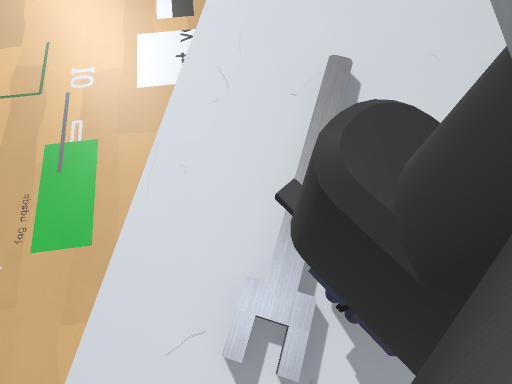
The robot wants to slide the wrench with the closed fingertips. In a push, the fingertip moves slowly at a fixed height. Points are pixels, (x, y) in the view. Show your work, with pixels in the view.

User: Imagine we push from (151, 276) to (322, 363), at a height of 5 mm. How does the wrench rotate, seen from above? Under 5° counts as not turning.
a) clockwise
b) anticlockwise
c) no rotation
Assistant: Center of mass: (304, 198)
Looking along the push, its line passes 74 mm right of the center of mass.
Pushing on the right turns it counterclockwise.
Answer: b
